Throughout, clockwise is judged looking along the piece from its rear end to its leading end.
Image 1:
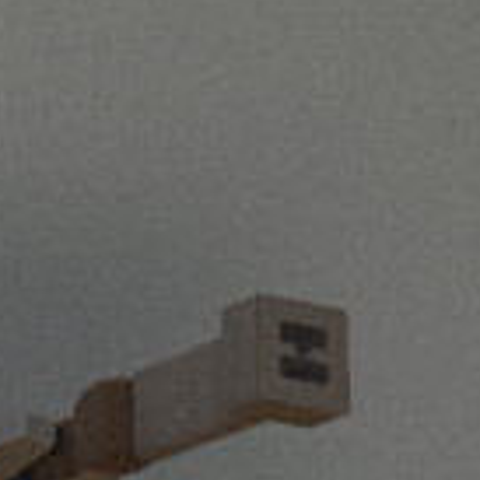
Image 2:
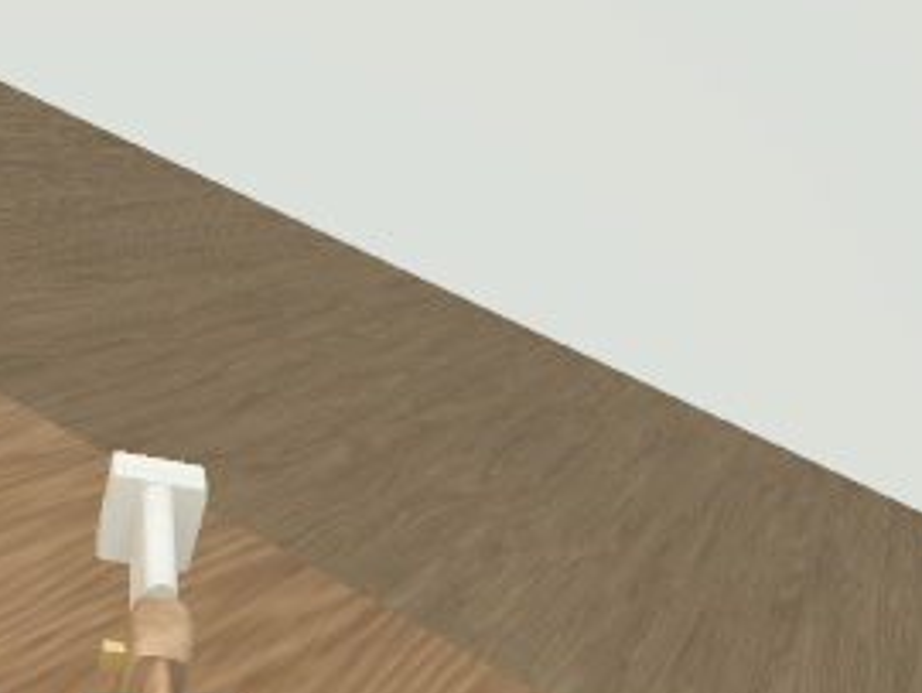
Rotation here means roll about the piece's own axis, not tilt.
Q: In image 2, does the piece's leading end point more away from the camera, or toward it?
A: Away

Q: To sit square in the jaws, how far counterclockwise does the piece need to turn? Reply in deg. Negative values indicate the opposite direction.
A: +11
